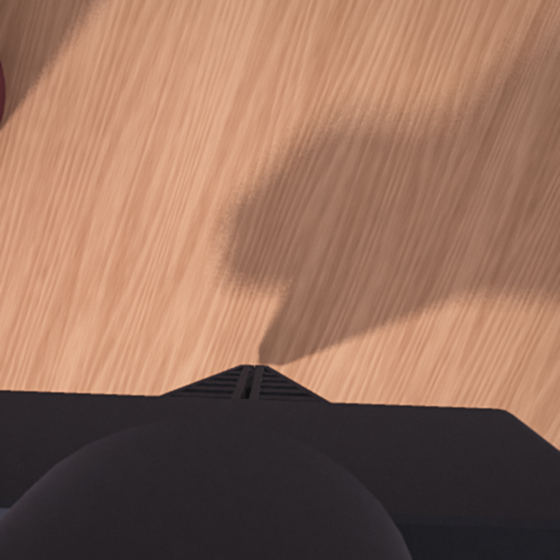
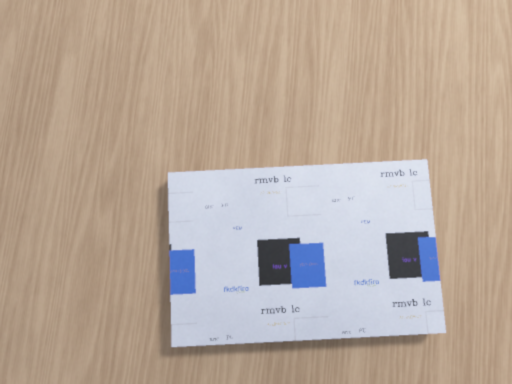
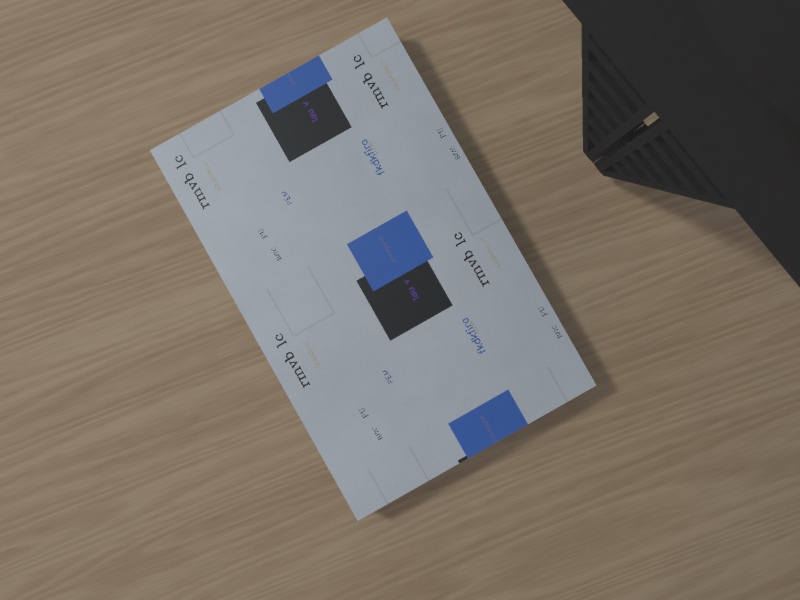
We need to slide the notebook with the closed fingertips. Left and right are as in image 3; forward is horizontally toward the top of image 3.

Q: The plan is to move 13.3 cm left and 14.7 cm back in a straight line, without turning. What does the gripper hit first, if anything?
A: The notebook
